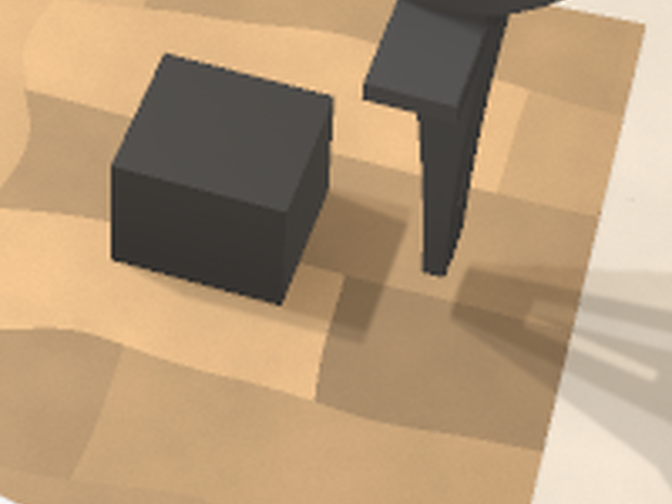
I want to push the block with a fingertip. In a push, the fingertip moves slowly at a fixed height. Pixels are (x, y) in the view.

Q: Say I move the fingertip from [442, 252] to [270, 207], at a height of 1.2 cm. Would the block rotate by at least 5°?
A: No.
